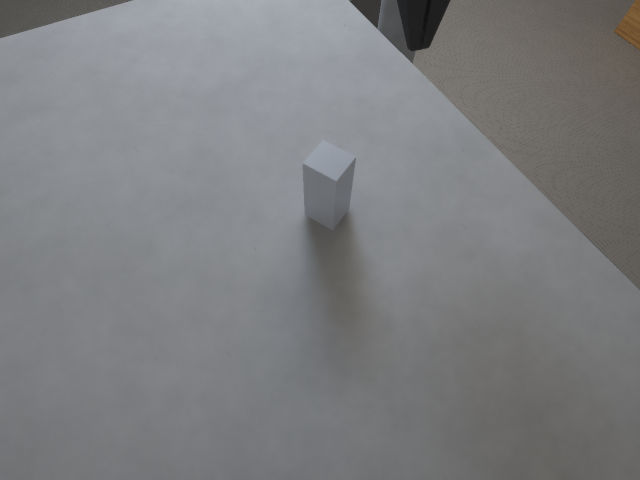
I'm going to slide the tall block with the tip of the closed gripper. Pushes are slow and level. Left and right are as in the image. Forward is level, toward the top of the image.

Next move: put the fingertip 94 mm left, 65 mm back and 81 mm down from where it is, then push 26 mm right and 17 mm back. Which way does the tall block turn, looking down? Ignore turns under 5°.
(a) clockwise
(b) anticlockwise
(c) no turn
a
